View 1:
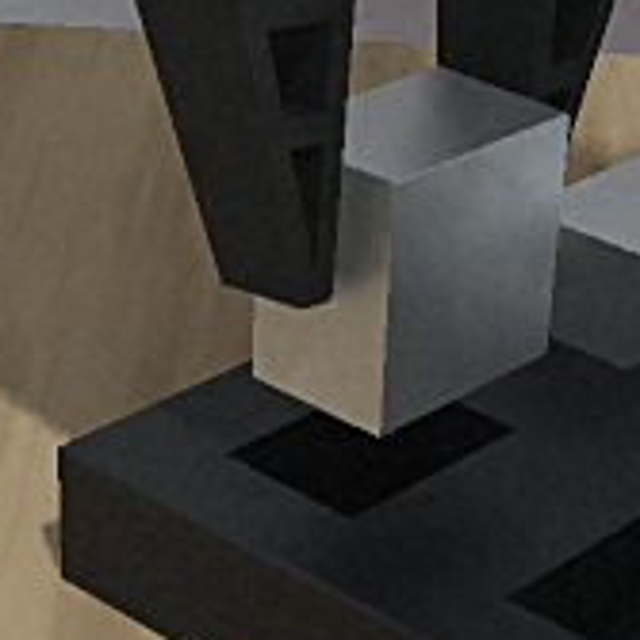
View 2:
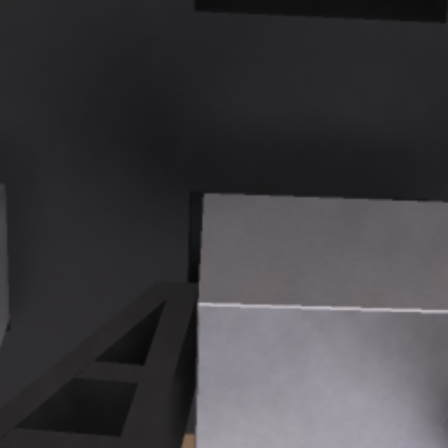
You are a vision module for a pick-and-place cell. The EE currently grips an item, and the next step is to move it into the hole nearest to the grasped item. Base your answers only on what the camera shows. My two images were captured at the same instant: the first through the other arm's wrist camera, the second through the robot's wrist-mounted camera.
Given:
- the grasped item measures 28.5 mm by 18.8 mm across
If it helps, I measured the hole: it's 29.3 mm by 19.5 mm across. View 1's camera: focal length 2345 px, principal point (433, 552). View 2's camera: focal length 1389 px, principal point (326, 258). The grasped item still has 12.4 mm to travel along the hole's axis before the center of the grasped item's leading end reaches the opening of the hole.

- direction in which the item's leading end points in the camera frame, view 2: [-0.06, -0.39, 0.92]
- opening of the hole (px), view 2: (305, 268)
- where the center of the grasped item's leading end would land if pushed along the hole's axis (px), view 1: (395, 461)
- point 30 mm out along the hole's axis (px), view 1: (386, 205)
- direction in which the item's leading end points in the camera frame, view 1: [-0.06, 0.84, 0.53]
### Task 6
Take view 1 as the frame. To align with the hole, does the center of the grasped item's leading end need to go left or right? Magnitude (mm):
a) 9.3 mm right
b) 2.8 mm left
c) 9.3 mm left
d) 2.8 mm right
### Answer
b
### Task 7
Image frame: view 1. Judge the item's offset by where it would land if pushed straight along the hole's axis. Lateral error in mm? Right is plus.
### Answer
2.8 mm
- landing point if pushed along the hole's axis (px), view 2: (319, 232)
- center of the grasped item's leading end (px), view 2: (326, 273)
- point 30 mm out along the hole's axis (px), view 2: (319, 383)
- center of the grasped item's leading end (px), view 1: (401, 365)
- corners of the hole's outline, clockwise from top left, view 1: (223, 454), (393, 372), (517, 429), (350, 519)
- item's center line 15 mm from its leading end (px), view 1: (409, 243)
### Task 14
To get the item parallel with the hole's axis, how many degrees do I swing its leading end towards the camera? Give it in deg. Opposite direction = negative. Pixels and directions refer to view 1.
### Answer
0
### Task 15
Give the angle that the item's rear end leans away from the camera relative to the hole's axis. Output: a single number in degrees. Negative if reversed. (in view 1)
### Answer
0
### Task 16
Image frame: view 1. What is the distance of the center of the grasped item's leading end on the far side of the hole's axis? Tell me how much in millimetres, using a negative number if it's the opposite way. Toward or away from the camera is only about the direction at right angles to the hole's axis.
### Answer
-4.2
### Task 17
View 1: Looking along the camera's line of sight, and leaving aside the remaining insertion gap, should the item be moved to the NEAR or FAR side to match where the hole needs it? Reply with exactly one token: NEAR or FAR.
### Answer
FAR
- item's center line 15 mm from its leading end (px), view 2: (334, 331)
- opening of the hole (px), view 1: (373, 441)
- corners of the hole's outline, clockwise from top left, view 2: (189, 190), (429, 199), (415, 342), (186, 335)
